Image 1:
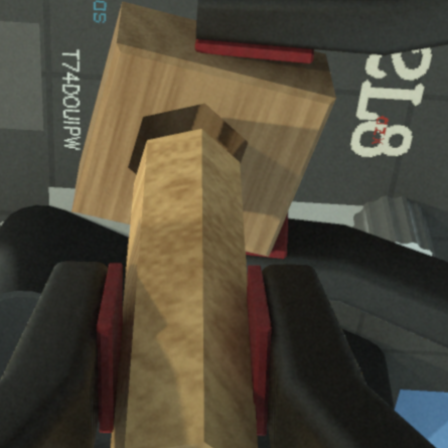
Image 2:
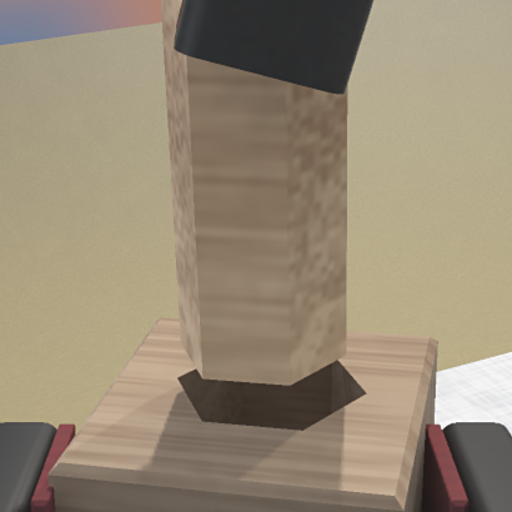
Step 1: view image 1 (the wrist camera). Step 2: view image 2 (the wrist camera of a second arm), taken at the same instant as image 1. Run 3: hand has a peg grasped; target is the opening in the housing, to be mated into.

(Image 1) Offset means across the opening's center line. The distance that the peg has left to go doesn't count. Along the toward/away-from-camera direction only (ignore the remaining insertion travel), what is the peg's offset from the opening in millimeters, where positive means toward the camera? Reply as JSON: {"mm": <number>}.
{"mm": -0.8}
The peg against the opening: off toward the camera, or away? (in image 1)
away
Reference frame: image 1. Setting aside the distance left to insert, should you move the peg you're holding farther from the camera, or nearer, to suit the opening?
Nearer
